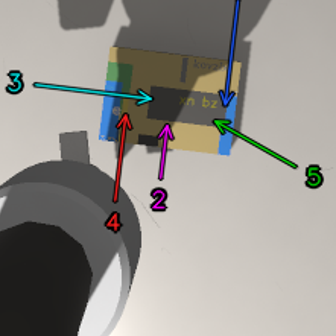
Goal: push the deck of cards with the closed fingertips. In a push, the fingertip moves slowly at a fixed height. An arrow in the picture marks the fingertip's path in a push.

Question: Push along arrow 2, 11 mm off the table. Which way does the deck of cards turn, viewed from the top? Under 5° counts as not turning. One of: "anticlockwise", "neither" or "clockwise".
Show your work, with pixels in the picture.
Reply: The push goes from (160, 178) to (167, 125).
In the picture, it goes mostly up.
The center of mass is at (170, 100).
The push's line passes through the center of mass.
Pushing up, through the center of mass, slides it with almost no turn.
Answer: neither
